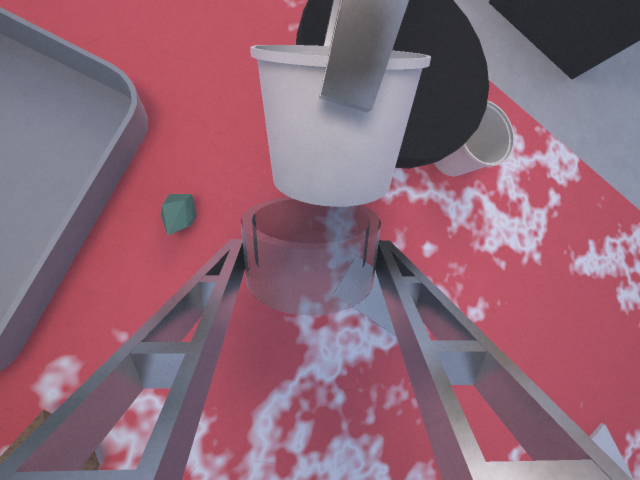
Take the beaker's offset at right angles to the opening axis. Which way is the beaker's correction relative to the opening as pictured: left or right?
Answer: Left

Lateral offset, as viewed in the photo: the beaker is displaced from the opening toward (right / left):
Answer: Right

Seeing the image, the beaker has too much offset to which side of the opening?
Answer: The right

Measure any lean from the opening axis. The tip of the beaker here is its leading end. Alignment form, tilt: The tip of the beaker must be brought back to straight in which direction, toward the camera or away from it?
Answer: The tip must be brought back 7.8° toward the camera.

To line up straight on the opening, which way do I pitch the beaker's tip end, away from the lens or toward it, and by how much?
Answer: Toward the lens, 7.8°
